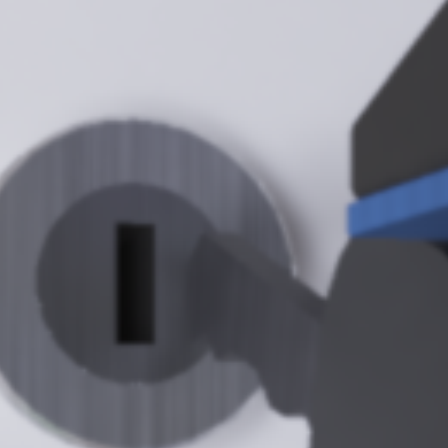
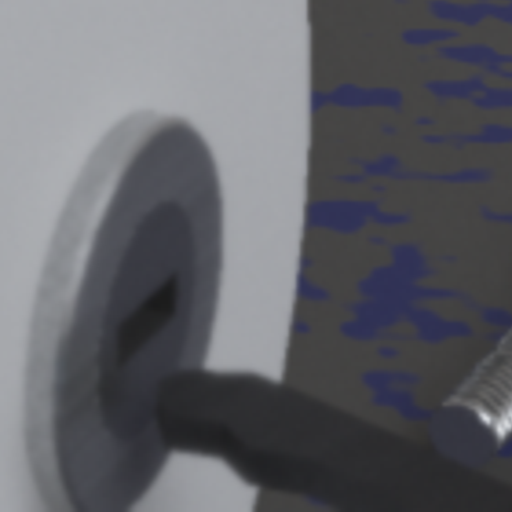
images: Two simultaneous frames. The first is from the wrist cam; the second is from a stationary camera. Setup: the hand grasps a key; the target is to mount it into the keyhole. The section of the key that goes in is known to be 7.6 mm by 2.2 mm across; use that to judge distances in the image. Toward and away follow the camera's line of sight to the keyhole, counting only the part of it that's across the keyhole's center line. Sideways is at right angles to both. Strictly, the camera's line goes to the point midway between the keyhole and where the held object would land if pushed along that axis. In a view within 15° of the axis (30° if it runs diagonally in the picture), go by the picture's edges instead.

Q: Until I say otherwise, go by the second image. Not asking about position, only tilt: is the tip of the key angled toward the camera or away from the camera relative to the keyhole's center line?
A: away

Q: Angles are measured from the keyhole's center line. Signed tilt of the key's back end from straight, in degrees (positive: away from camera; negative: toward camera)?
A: -17.4°

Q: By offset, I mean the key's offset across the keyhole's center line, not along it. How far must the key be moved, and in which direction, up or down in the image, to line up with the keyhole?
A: 4 mm up

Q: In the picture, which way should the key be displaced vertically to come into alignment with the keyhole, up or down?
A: Up

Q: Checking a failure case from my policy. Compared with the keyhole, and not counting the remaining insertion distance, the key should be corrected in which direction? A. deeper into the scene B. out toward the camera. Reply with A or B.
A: B

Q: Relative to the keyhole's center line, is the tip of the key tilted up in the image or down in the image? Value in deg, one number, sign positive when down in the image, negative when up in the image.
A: -9.0

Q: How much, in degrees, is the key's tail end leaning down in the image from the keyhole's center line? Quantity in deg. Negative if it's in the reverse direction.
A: 9.0
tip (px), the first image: (202, 279)
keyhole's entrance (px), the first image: (135, 284)
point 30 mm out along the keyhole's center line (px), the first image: (271, 216)
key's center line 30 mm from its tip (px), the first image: (348, 406)
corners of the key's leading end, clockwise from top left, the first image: (187, 262), (219, 263), (216, 296), (184, 296)
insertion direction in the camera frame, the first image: [-0.18, 0.02, 0.98]
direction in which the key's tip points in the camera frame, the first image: [-0.17, -0.32, 0.93]
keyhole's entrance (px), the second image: (146, 320)
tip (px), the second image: (170, 393)
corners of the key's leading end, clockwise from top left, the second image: (157, 381), (184, 368), (183, 404), (155, 417)
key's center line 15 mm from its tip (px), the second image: (374, 487)
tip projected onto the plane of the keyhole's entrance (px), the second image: (145, 387)
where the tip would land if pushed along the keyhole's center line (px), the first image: (196, 282)

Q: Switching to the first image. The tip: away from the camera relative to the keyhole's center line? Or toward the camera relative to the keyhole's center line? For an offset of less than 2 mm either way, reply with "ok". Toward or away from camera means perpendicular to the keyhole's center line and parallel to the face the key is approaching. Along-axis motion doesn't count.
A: away

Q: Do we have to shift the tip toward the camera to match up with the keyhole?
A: yes
